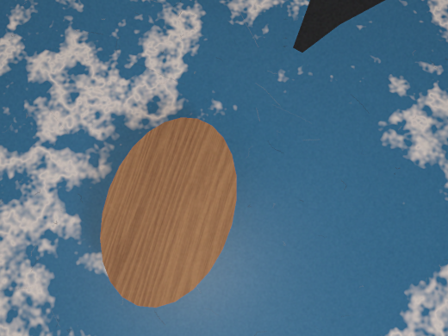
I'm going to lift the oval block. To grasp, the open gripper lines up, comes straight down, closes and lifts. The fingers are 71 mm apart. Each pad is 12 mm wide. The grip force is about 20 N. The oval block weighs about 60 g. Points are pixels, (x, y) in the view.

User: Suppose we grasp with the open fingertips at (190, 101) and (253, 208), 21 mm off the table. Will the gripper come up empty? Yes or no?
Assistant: Yes
